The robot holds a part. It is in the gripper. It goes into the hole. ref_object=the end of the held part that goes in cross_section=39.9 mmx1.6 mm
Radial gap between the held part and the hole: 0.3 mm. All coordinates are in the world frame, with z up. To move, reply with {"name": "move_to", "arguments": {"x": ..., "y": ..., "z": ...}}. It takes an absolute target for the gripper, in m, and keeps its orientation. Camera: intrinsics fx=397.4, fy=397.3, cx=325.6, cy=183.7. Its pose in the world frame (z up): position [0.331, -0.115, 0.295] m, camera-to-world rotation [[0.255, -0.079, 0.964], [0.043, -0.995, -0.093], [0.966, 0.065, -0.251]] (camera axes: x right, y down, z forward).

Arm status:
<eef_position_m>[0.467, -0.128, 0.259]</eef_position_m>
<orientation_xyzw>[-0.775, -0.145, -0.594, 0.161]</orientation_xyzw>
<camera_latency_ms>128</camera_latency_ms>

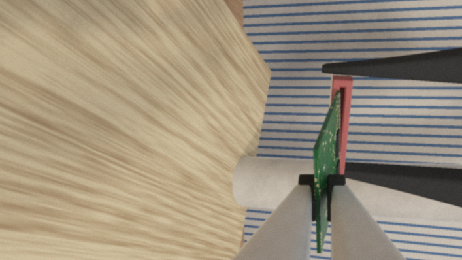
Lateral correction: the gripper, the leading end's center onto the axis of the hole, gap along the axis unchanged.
{"name": "move_to", "arguments": {"x": 0.467, "y": -0.128, "z": 0.259}}
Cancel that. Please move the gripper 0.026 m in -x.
{"name": "move_to", "arguments": {"x": 0.441, "y": -0.128, "z": 0.259}}
